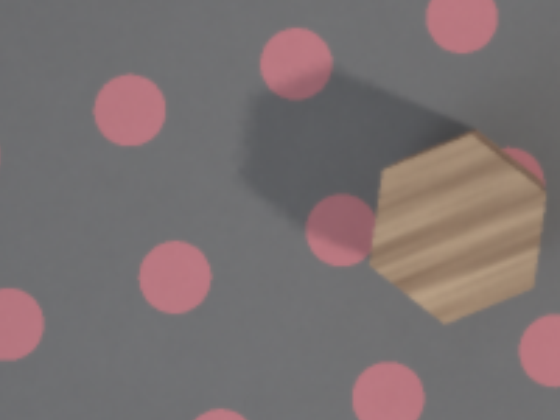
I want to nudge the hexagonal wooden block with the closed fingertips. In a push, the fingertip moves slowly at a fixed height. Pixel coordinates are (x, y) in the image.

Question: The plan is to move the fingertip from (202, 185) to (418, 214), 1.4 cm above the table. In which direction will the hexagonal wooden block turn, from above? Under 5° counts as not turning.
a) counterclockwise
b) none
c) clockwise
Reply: b
